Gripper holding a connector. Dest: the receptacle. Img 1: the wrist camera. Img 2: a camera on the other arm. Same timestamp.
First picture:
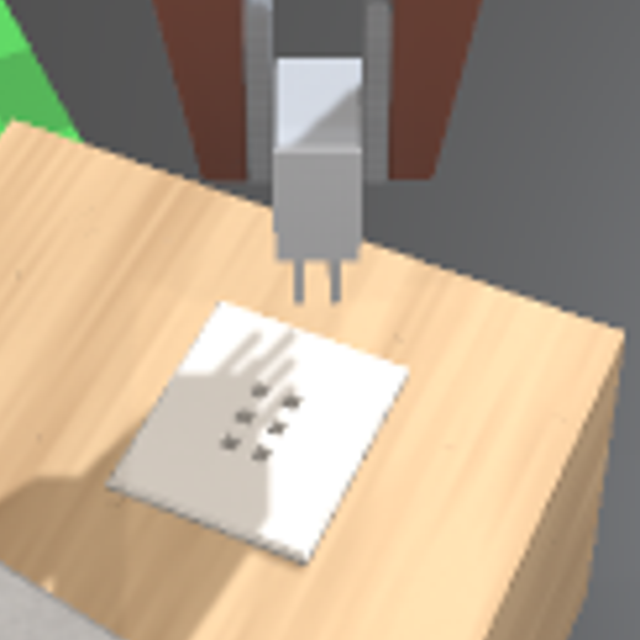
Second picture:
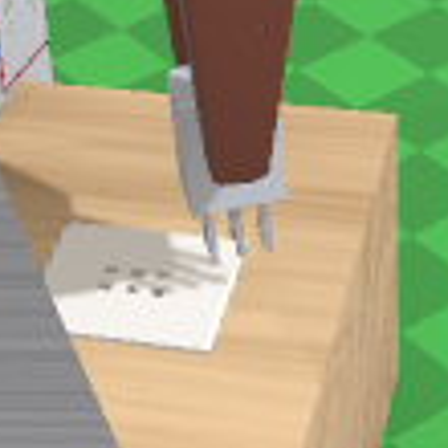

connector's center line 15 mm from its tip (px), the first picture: (317, 139)
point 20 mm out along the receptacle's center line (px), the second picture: (117, 108)

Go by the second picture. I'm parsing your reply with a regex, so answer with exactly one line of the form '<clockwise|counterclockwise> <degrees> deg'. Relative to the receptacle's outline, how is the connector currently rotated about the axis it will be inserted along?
counterclockwise 25 deg
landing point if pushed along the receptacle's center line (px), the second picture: (241, 291)

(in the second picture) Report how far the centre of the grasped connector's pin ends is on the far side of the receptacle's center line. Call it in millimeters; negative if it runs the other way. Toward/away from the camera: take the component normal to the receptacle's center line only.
-2.8

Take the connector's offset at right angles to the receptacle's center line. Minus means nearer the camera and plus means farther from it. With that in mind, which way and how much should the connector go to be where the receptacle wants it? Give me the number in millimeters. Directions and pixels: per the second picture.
+2.8 mm
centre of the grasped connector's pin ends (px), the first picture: (317, 273)
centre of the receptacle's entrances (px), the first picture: (260, 421)
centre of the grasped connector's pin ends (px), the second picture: (238, 246)
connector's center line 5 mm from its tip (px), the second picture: (234, 204)
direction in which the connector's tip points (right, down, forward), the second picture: [0.15, 0.81, 0.57]
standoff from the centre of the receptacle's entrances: 5.4 mm
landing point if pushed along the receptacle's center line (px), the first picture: (317, 319)
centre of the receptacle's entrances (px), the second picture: (134, 279)

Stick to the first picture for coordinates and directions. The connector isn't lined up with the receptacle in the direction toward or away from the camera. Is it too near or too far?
Too far
